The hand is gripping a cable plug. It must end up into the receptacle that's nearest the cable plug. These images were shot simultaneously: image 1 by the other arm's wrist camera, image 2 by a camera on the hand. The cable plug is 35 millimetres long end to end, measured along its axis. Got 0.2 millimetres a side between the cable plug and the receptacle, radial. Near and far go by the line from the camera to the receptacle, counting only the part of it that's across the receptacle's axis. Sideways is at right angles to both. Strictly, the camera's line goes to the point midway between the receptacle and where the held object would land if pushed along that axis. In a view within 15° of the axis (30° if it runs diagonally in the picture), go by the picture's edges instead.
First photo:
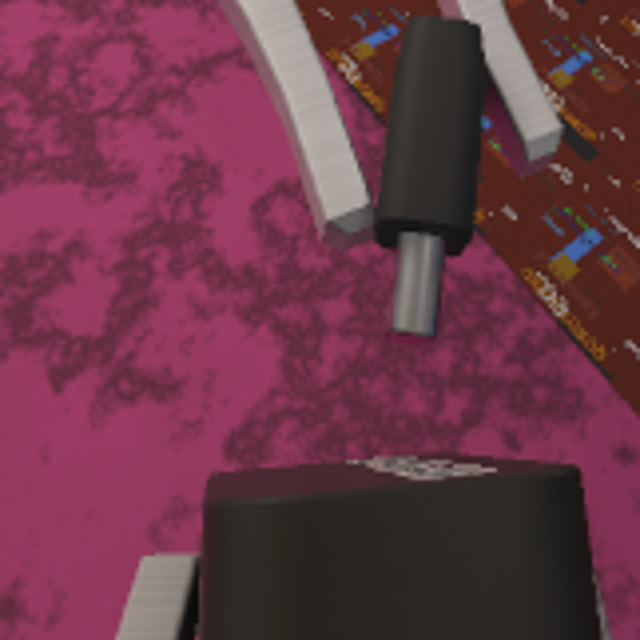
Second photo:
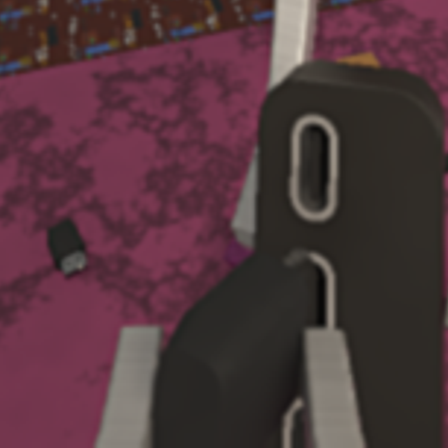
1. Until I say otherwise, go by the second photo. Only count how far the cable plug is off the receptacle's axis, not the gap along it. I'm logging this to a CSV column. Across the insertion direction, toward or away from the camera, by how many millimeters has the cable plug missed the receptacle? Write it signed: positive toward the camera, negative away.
6.5
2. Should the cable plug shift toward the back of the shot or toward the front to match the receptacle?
Toward the back
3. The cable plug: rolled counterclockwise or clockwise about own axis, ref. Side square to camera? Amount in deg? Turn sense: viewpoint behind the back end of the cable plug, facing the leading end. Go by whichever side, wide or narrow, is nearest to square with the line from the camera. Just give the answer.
Counterclockwise, 33 deg
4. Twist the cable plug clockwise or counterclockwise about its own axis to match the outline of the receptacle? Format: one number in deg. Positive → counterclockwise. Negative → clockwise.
6
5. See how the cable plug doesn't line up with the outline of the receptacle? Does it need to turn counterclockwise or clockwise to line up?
counterclockwise
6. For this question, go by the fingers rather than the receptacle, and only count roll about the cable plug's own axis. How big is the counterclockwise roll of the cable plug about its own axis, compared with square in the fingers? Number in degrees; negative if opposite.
-8
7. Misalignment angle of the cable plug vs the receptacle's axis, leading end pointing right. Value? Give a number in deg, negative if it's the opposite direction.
10
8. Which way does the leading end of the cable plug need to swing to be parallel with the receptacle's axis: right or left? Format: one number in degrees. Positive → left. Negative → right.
10
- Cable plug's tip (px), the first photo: (410, 340)
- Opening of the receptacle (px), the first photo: (408, 465)
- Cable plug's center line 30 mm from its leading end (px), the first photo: (438, 75)
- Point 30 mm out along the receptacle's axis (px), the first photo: (394, 180)
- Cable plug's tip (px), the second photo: (297, 297)
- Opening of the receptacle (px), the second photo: (310, 308)
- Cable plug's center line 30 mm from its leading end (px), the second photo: (202, 404)
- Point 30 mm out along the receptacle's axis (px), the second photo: (264, 421)
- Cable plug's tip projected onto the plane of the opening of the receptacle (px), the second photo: (312, 263)
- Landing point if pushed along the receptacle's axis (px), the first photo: (416, 467)
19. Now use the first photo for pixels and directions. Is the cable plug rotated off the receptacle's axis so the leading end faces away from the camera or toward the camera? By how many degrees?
Toward, 1 deg
